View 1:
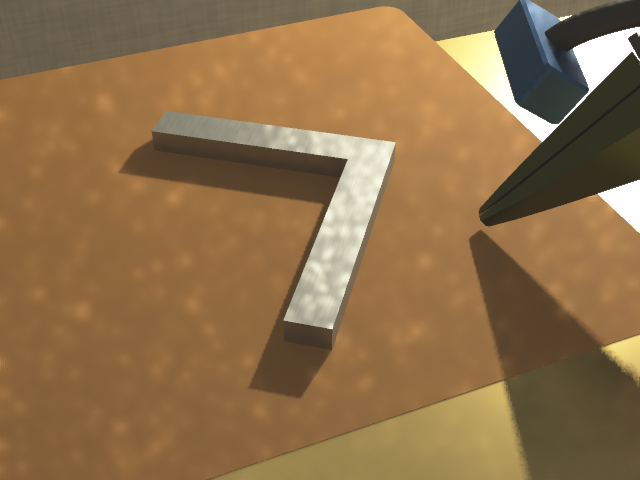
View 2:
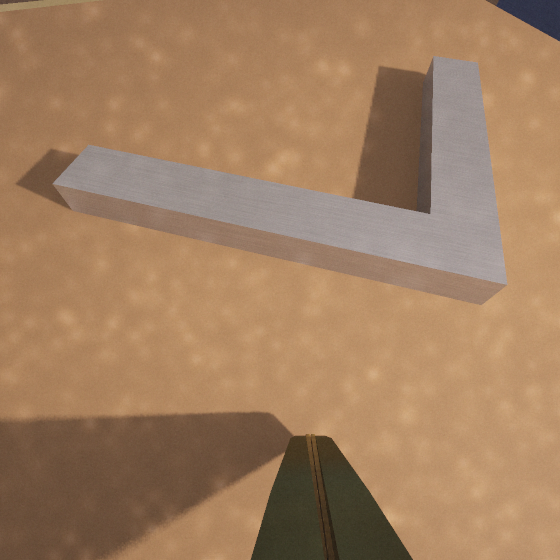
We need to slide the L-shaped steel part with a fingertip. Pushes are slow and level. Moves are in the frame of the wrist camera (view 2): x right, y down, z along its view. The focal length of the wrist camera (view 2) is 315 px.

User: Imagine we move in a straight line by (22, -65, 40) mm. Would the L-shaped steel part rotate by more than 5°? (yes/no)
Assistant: no
